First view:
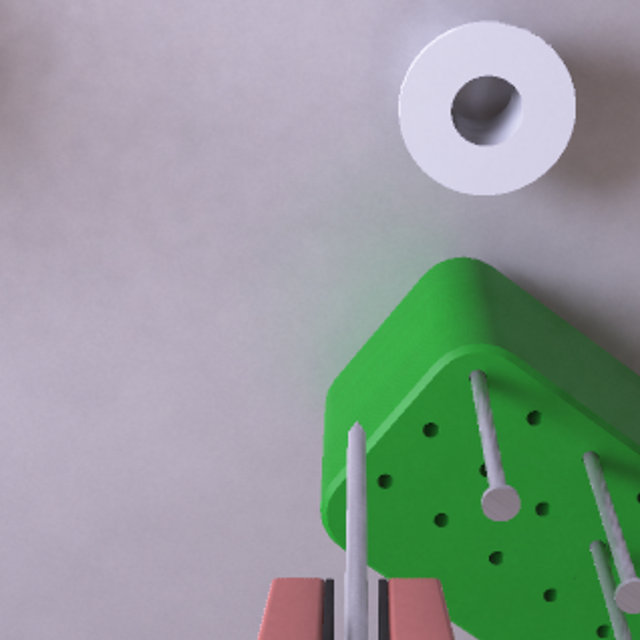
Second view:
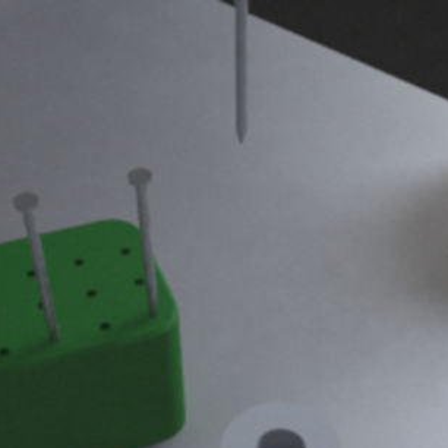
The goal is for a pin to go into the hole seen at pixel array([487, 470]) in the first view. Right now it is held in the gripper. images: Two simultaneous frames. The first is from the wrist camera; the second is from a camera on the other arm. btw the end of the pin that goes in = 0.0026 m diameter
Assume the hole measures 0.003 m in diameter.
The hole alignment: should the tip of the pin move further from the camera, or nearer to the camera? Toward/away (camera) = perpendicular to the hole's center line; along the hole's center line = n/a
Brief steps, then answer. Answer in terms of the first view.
The first view: tip at [357, 422], hole at [487, 470]
The second view: tip at [241, 144], hole at [91, 293]
Let g be the gap along the axis, d the offset away from the first view's camera, and s the offset to the right in the first view
s ≈ -19.7 mm
In the first view it looks -9.5 mm out along the axis: 0.49 g + 0.87 d + 0.07 s = -9.5
In the second view it looks 29.2 mm out along the axis: 0.74 g + 0.41 d - 0.54 s = 29.2
Solving: g = 44.0 mm, d = -34.1 mm
So: further
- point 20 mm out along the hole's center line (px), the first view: [498, 529]
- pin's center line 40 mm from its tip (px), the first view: [356, 581]
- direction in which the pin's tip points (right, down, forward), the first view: [0.00, -0.35, 0.94]
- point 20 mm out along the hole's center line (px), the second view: [81, 233]
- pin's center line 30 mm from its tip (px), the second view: [240, 21]
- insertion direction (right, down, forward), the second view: [-0.02, 0.63, 0.78]
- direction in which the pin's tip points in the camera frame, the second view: [-0.03, 0.63, 0.78]
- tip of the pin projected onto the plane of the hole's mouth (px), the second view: [241, 286]
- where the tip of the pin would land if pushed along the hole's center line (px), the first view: [357, 303]
